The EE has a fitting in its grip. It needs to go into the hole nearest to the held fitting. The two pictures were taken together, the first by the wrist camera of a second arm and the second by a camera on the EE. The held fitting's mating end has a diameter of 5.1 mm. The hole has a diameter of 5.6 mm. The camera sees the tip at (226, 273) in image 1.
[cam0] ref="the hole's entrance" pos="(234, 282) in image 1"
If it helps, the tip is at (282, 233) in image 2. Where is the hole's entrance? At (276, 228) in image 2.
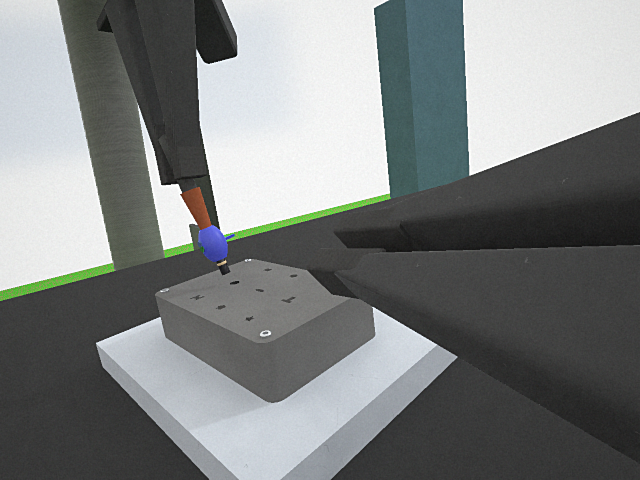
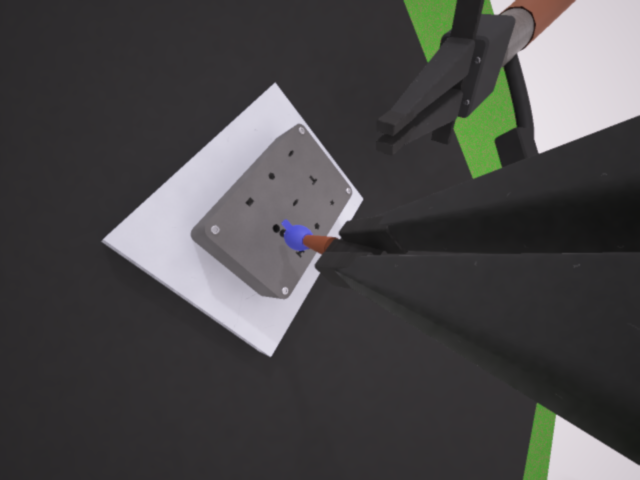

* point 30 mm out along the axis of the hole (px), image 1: (225, 231)
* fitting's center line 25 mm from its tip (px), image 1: (208, 232)
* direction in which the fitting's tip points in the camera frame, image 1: [0.37, 0.92, 0.15]
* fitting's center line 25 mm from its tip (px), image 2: (305, 239)
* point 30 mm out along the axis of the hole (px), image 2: (304, 222)
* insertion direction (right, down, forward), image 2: [-0.64, 0.08, 0.77]
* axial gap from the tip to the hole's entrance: 0.0063 m
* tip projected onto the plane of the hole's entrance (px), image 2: (277, 234)
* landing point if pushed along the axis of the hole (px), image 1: (228, 283)

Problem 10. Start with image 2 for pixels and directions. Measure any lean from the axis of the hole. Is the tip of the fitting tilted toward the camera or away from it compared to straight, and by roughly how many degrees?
Away from the camera, 5°

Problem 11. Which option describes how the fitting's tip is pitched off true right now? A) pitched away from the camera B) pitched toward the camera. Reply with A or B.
A

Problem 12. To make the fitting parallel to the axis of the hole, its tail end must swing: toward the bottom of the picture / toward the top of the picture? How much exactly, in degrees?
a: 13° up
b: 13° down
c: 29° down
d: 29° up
a

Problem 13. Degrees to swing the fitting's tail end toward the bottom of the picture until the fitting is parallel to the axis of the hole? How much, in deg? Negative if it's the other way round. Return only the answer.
-13

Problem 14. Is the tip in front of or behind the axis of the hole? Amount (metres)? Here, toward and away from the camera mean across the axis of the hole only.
0.0000 m

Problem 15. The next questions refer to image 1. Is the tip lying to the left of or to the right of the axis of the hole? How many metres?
0.0036 m left

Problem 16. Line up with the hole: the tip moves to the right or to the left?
right
